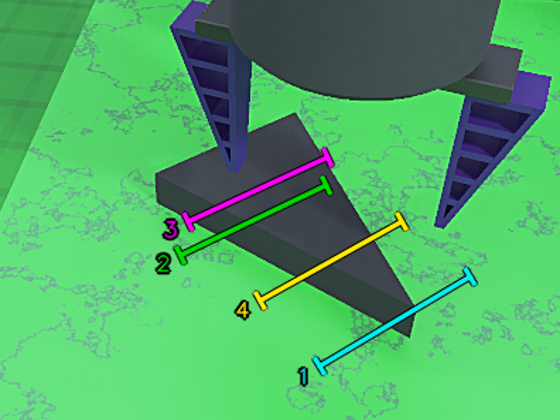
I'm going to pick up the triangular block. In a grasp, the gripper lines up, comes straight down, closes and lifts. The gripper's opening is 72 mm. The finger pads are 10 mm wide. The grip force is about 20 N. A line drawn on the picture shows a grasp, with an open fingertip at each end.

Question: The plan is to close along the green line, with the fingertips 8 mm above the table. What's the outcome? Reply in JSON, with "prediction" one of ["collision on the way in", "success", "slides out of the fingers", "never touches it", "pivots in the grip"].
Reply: {"prediction": "collision on the way in"}
